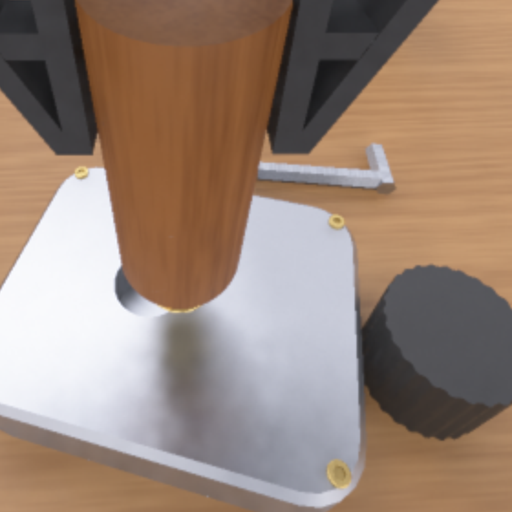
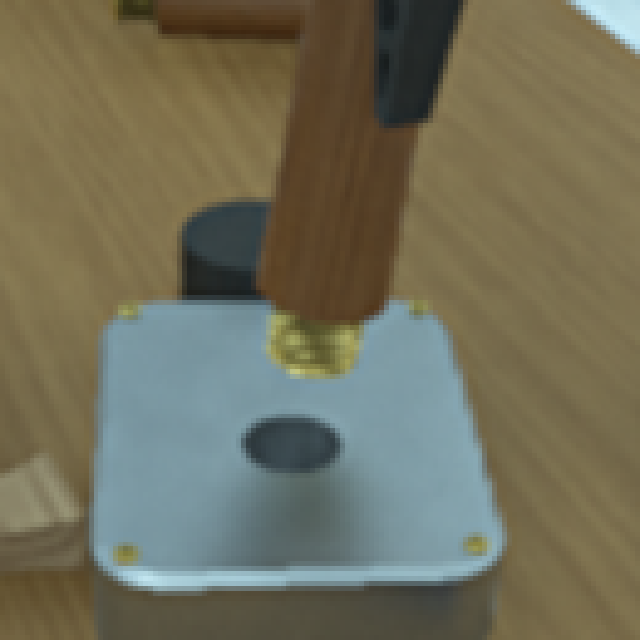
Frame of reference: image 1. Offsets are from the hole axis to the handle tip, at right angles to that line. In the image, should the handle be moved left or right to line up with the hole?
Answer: Left
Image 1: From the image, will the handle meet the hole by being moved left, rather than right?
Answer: Yes
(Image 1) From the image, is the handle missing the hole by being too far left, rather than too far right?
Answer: No
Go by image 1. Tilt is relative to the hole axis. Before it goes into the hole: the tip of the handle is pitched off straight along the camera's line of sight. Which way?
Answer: Away from the lens
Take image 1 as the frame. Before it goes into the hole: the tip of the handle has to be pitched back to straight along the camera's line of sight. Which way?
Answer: Toward the lens
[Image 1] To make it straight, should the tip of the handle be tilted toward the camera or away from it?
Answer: The tip should be tilted 7.5° toward the camera.
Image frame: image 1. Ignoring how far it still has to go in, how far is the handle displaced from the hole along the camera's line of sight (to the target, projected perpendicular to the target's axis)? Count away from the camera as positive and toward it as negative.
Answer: -5.7 mm
